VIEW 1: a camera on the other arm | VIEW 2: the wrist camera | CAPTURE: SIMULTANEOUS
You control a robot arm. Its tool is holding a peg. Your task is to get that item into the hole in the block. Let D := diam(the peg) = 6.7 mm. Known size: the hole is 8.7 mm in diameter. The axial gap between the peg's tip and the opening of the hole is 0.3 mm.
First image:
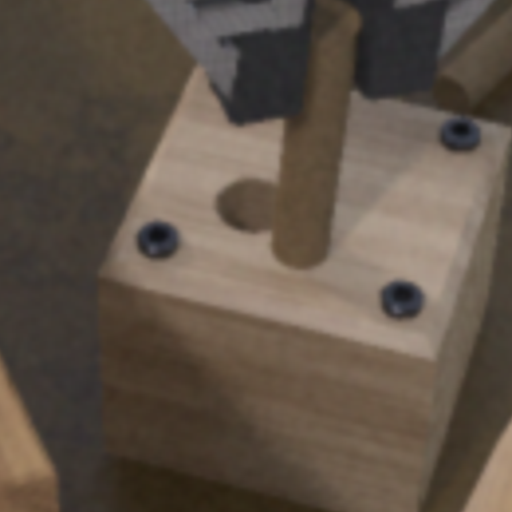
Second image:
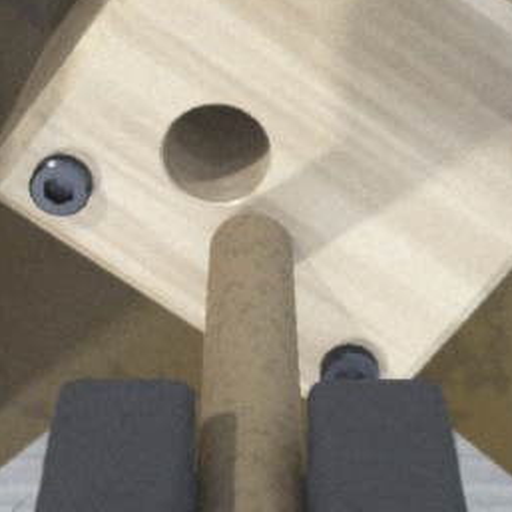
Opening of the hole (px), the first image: [253, 204]
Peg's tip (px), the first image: [299, 247]
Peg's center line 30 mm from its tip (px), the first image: [324, 54]
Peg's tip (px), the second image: [251, 250]
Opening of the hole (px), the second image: [216, 155]
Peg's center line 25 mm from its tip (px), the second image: [251, 468]
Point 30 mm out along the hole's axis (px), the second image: [181, 394]
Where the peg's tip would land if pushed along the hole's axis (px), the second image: [251, 248]
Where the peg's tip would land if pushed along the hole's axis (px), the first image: [299, 249]

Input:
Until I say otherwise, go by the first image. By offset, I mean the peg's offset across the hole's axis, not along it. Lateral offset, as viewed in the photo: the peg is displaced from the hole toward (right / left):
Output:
Right

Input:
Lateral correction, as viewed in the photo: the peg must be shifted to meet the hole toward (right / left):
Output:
Left

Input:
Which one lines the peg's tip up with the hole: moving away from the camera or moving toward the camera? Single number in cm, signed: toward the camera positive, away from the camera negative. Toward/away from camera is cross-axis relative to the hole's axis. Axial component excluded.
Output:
-0.67

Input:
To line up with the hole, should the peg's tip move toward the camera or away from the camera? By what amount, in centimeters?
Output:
Away, 0.67 cm

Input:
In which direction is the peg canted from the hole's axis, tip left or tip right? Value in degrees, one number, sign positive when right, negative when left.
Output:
-3

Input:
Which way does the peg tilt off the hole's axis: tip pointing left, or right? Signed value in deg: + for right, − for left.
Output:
-3

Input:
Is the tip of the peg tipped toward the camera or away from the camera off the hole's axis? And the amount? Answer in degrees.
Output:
0°

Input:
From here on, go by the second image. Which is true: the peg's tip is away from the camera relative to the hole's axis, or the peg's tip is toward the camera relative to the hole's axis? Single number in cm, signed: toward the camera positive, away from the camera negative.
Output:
-0.80

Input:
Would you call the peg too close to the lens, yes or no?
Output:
No
